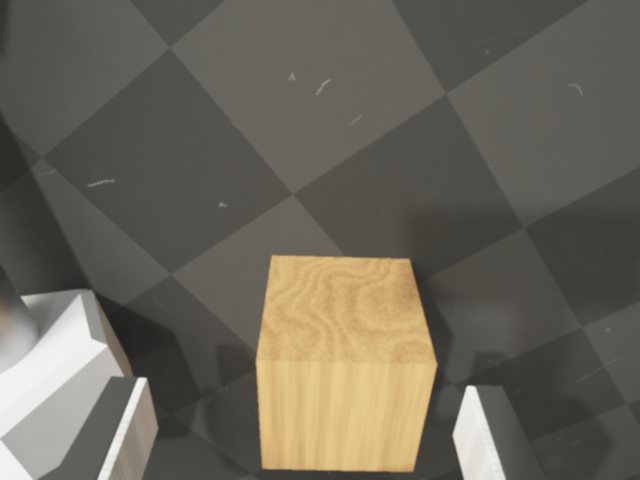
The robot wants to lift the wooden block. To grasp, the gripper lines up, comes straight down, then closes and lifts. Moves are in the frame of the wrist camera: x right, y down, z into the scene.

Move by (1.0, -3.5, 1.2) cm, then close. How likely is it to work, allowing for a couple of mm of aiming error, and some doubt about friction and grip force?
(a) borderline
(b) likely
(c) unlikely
a

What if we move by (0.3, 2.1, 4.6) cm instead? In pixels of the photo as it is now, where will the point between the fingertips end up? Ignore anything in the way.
(318, 423)

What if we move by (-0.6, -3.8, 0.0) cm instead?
(283, 252)

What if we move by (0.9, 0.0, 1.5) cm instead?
(340, 388)
